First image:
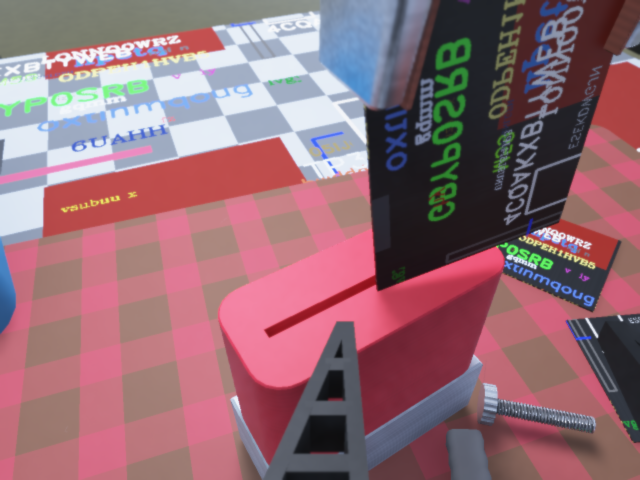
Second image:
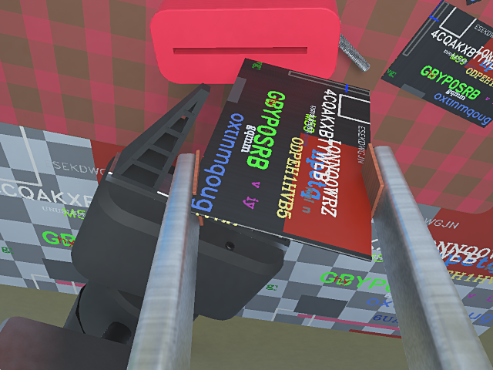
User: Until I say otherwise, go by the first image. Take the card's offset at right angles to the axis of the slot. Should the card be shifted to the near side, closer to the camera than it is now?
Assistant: Yes
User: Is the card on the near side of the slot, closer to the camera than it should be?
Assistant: No
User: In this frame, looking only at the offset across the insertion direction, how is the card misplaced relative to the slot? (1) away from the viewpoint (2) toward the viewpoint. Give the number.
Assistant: 1
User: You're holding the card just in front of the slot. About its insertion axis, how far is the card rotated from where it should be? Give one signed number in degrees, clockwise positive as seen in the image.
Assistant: +12°
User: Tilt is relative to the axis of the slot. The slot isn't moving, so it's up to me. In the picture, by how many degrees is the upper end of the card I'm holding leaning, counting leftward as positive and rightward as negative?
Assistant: 5°
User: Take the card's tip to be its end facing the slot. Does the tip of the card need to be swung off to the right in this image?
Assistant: No.
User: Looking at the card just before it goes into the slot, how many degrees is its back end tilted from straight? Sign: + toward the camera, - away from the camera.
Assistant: +6°
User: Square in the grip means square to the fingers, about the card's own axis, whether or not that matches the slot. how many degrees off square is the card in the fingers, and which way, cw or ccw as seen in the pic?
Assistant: 12° cw
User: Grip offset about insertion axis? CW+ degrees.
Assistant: +12°
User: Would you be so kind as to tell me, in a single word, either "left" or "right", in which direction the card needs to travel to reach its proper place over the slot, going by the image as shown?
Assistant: left
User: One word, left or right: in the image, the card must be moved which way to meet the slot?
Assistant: left
